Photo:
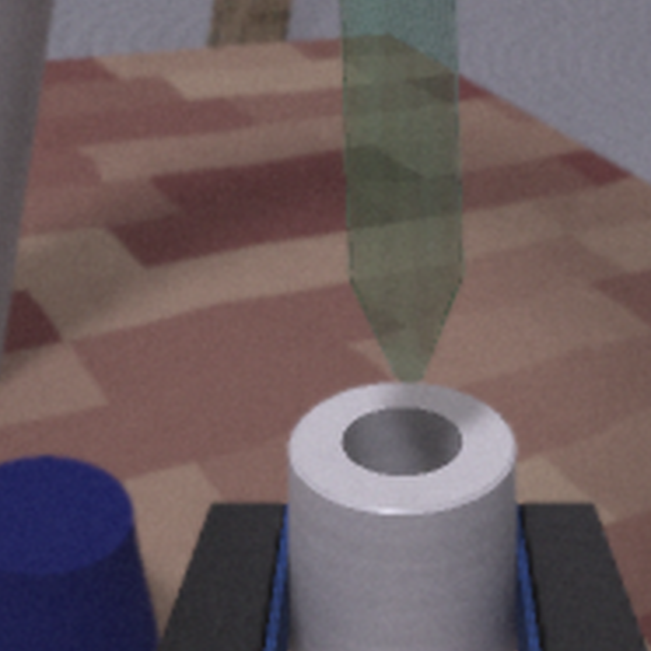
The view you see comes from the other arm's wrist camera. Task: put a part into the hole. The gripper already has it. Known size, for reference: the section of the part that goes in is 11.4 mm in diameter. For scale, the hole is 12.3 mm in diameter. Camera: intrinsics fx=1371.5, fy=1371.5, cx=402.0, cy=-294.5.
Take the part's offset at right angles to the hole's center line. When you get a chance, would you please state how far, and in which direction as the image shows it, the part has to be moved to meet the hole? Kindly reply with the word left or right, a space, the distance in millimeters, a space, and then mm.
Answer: left 0.7 mm
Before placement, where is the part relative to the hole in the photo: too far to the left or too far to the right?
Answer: It's too far to the right.
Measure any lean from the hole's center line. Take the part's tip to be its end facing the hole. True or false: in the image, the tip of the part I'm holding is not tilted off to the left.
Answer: True
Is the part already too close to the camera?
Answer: Yes
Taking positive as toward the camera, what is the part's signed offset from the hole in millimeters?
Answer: +2.2 mm
